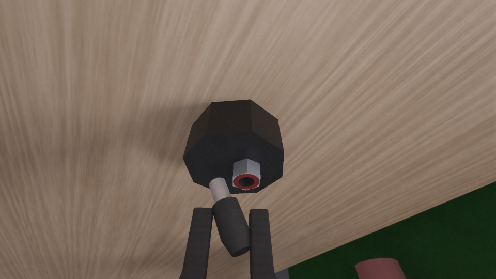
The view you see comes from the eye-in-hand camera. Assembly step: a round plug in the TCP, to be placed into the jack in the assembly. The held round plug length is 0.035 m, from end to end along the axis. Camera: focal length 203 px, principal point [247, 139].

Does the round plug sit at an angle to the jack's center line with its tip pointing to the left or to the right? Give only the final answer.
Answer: Left
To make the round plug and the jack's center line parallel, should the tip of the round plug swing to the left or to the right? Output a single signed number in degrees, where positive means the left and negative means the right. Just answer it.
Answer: -21
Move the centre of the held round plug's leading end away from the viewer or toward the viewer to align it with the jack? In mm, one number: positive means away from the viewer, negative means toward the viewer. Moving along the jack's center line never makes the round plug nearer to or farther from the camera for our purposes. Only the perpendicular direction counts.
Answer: 7.8
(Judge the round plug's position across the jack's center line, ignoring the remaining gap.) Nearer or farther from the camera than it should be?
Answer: nearer
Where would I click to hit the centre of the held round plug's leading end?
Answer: [216, 180]
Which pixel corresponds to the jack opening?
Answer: [246, 181]
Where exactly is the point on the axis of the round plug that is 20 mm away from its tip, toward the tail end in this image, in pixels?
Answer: [229, 216]
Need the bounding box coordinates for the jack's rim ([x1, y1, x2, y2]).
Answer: [238, 177, 254, 186]
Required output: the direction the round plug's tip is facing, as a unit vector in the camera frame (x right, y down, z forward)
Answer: [-0.38, -0.66, 0.65]
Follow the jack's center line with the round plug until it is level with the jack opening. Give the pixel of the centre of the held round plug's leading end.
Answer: [217, 172]
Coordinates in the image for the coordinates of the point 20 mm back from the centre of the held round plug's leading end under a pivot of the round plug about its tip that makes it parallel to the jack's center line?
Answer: [212, 219]
